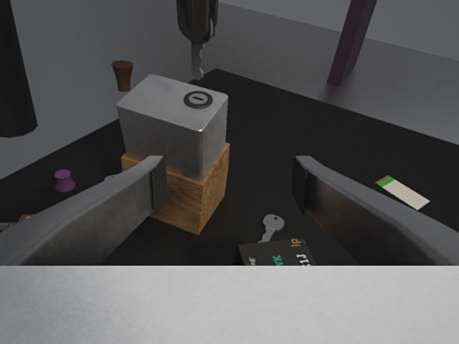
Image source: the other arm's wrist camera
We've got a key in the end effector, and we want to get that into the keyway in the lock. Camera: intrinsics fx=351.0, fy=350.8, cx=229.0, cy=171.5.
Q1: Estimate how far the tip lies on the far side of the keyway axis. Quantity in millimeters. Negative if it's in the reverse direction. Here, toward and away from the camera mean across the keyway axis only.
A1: -15.4
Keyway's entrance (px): [198, 98]
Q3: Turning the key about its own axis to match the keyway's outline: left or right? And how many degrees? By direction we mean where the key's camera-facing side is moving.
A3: Hard to tell from this view: somewhere between 22° left and 16° right. A closer look or another angle would help.
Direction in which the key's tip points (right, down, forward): [-0.06, 0.70, 0.71]
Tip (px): [198, 79]
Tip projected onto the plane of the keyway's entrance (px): [198, 110]
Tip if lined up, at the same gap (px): [197, 68]
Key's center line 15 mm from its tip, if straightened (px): [197, 59]
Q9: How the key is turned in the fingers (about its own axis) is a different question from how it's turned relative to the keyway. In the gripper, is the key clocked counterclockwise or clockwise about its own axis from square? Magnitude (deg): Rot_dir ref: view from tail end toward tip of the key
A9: Unclear from this view: somewhere between 11° clockwise and 26° counterclockwise. A closer look or another angle would help.
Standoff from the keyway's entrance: 26.9 mm
